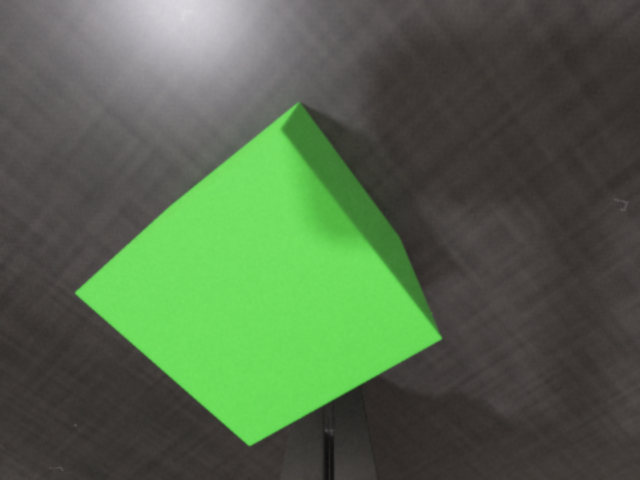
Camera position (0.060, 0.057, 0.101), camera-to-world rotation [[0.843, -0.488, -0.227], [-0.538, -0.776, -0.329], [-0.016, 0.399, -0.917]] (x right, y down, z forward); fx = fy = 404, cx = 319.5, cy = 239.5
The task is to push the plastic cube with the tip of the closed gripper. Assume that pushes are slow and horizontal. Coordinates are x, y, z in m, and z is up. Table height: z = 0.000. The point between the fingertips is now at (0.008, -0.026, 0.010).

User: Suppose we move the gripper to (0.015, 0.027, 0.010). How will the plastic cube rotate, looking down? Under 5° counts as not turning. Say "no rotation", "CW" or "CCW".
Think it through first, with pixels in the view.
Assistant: The push goes from (329, 415) to (240, 274).
In the view, it goes mostly up.
The center of mass is at (276, 258). Projected to the push's height, it's at (282, 237).
The push's line passes left of the center of mass.
Pushing up, left of the center of mass, turns it clockwise.
Answer: CW

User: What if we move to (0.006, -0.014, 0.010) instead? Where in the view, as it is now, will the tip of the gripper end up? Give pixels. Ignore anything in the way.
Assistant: (302, 393)

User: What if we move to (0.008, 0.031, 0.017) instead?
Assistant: (204, 290)

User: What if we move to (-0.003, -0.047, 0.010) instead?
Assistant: (333, 470)
